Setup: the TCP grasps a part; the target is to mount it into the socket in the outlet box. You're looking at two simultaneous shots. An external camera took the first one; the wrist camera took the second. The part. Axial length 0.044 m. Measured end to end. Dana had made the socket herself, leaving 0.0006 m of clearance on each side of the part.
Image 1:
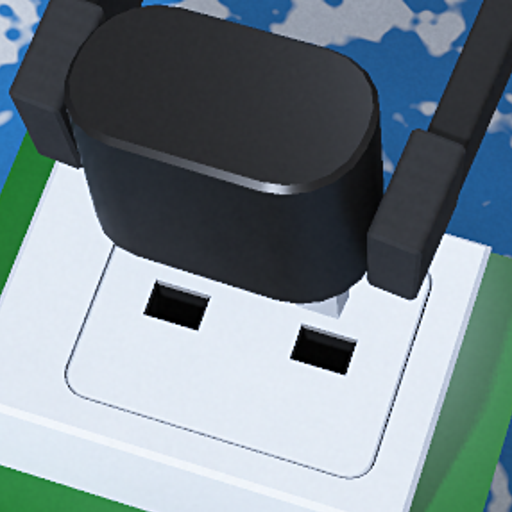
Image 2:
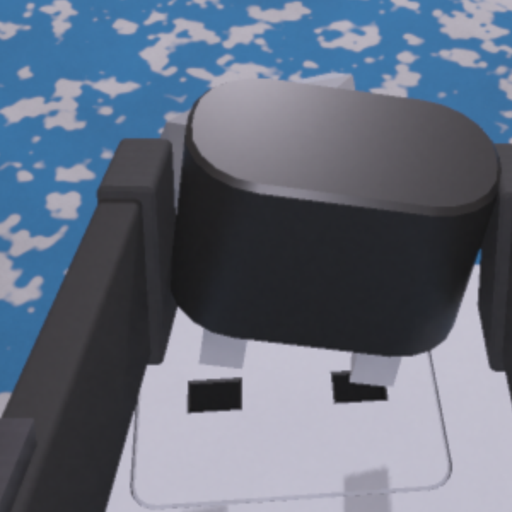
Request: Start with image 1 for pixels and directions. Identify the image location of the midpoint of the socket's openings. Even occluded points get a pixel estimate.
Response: (250, 327)

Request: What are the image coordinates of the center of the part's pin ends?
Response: (249, 279)

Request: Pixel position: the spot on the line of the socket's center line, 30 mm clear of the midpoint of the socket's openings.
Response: (264, 221)

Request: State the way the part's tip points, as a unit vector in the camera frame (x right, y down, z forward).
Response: [0.15, 0.41, 0.90]

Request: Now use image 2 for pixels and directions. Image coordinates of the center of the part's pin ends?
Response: (296, 366)

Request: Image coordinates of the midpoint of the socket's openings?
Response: (287, 390)

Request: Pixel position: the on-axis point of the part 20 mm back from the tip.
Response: (317, 271)

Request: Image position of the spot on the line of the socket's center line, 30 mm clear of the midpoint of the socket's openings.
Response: (282, 252)

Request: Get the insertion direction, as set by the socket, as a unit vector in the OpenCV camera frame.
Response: [0.00, 0.80, 0.60]

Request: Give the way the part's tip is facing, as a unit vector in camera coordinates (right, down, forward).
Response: [-0.15, 0.80, 0.58]

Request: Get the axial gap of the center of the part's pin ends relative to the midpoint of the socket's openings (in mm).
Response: 9

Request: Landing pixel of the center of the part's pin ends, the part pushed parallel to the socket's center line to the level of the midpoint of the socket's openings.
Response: (297, 404)

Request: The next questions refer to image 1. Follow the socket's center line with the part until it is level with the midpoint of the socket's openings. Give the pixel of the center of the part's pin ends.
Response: (246, 309)

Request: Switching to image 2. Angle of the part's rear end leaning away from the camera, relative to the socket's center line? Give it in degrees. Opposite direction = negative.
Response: 0

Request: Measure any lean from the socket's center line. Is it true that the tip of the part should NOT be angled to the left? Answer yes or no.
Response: yes

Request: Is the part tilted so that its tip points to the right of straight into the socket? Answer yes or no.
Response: no

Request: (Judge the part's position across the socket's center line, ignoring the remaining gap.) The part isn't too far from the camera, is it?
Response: No, it isn't.

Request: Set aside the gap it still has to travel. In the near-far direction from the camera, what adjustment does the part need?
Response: Move it farther from the camera.

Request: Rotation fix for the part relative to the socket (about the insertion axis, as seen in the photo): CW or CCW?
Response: CCW

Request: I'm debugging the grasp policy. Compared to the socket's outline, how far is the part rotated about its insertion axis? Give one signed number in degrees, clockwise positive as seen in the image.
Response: 6°

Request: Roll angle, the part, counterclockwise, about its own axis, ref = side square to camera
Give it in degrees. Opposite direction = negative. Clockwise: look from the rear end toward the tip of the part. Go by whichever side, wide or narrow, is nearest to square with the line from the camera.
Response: 8
